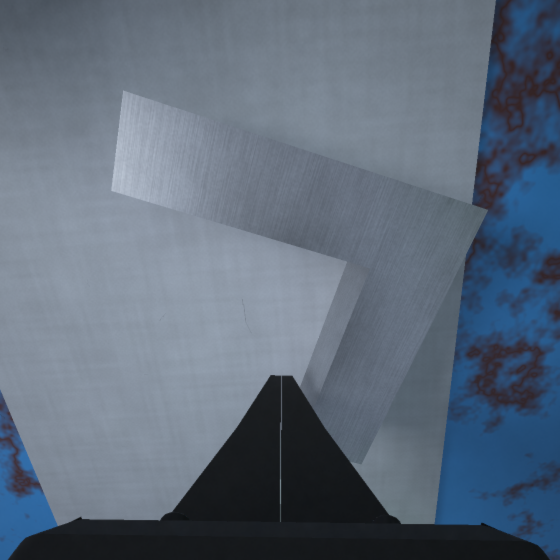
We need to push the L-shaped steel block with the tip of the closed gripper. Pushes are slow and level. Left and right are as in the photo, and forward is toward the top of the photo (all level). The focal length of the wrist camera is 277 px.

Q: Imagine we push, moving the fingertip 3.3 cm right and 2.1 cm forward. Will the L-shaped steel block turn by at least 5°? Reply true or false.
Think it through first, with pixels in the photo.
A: The push goes from (281, 379) to (363, 335).
In the photo, it goes mostly right.
The center of mass is at (324, 271).
The push's line passes below the center of mass.
Pushing right, below the center of mass, turns it counterclockwise.
Answer: true

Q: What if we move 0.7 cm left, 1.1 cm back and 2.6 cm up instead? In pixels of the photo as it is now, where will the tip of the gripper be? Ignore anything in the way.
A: (259, 455)

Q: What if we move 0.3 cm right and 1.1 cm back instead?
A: (289, 402)
